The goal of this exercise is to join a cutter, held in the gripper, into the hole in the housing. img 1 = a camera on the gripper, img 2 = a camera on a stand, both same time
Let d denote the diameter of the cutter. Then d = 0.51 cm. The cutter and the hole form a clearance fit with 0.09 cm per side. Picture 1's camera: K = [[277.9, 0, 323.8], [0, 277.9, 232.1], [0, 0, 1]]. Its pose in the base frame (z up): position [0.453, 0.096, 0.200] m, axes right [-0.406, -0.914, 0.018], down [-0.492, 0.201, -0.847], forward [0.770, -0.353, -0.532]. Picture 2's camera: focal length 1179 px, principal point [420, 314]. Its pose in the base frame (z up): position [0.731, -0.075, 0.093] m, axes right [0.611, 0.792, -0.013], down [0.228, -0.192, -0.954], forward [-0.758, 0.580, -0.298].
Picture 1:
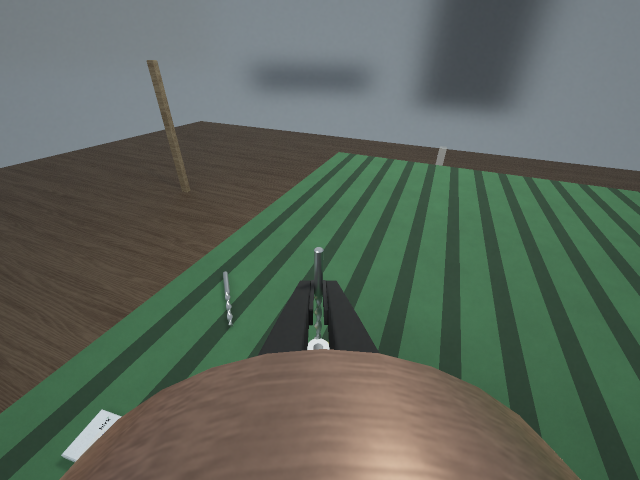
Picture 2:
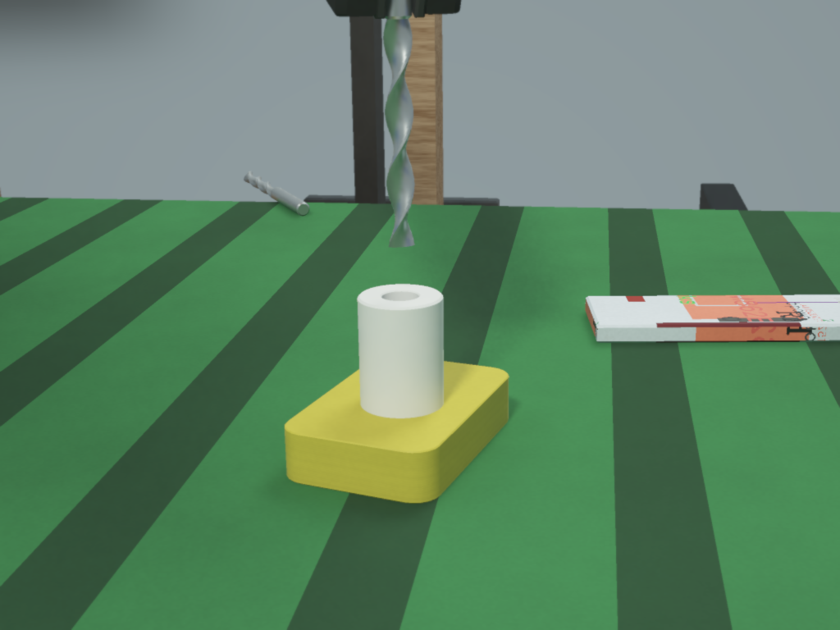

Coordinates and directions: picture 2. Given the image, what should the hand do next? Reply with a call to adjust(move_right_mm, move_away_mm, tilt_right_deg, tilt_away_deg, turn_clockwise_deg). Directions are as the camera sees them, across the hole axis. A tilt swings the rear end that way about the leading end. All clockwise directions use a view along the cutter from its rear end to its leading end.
adjust(-0.4, 0.6, 0, 0, 0)
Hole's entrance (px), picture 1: [318, 347]
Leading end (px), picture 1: [317, 337]
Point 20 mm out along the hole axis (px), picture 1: [318, 328]
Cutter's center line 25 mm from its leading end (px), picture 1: [318, 311]
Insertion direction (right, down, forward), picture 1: [-0.02, 0.85, 0.53]
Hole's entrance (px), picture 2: [400, 295]
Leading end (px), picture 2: [401, 245]
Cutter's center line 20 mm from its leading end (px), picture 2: [399, 135]
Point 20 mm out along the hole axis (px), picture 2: [398, 188]
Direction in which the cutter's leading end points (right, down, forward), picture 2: [0.01, 0.95, 0.30]
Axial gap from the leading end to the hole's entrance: 9.6 mm
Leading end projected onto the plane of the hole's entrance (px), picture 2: [402, 296]
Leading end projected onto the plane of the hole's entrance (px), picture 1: [317, 346]
